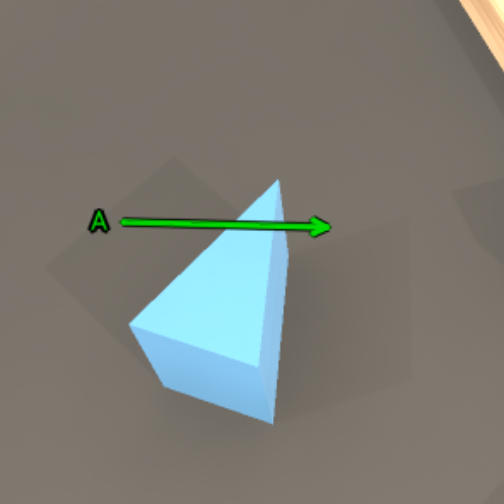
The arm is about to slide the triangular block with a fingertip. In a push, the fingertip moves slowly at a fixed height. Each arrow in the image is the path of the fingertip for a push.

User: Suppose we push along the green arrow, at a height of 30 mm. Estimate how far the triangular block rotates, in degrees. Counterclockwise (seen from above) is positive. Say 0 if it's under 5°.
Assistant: -34
